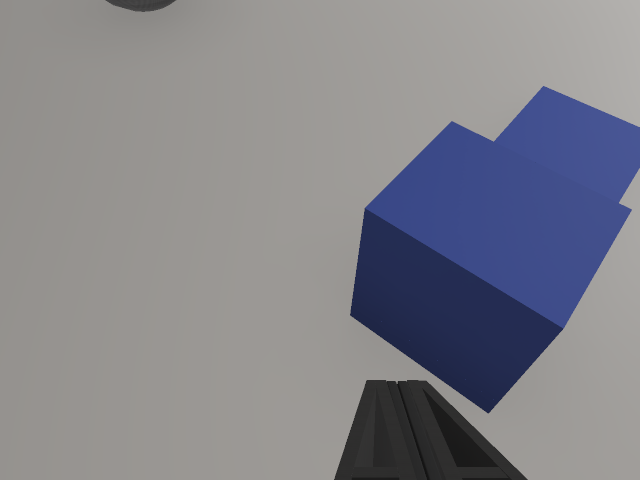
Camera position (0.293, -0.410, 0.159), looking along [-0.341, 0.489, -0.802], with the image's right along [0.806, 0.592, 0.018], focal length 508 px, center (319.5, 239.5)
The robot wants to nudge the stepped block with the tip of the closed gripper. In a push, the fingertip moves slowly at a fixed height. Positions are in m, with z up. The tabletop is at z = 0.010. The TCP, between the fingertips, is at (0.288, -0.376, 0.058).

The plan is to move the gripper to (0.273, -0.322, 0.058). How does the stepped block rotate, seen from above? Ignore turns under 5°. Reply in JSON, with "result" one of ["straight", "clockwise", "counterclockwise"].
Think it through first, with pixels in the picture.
The push goes from (394, 421) to (452, 215).
In the picture, it goes mostly up.
The center of mass is at (497, 238). Projected to the push's height, it's at (528, 178).
The push's line passes left of the center of mass.
Pushing up, left of the center of mass, turns it clockwise.
Answer: {"result": "clockwise"}
